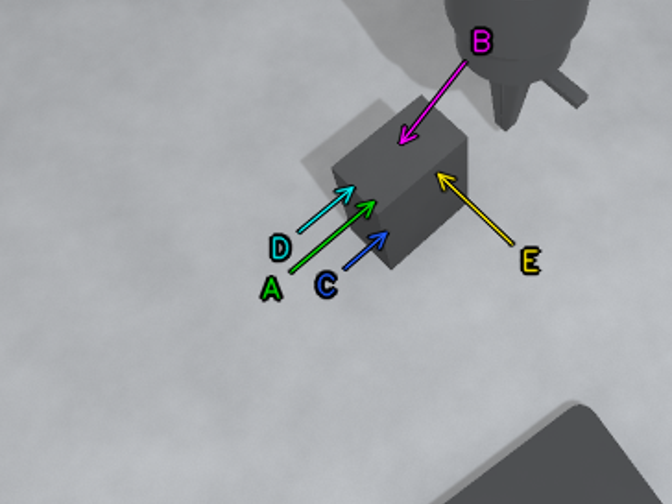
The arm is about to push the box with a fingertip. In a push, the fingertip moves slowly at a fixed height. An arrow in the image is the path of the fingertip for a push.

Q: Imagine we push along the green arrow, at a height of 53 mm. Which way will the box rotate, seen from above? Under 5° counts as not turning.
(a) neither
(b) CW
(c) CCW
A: a
